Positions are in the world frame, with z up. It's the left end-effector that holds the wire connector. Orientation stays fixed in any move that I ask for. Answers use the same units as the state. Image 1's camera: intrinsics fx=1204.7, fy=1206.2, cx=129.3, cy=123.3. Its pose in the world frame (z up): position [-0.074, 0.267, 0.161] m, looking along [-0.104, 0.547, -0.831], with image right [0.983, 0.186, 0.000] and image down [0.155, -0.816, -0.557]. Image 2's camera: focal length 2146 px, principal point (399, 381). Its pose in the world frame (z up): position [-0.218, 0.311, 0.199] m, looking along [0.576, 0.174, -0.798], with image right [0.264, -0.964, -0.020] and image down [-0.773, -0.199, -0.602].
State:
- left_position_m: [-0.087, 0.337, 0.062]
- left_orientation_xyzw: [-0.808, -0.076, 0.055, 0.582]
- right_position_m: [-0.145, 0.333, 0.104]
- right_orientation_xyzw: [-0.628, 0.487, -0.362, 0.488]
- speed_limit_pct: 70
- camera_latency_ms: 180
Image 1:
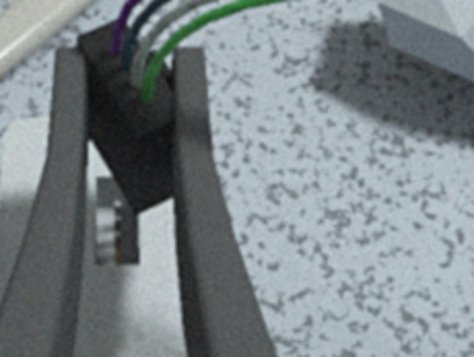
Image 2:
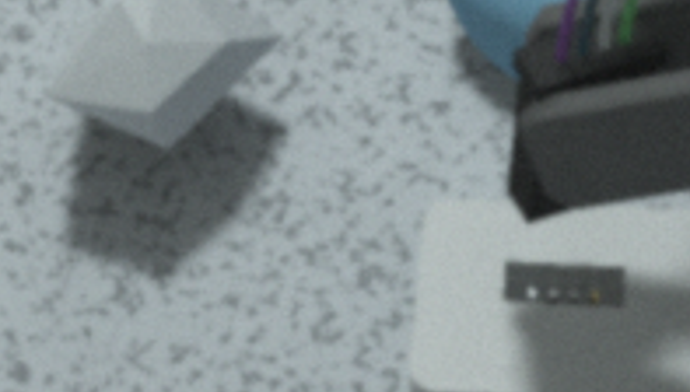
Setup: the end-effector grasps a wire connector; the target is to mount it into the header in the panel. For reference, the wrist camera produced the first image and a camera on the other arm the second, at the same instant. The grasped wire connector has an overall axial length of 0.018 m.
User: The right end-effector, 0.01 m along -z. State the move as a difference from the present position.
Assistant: [0.000, 0.000, -0.010]
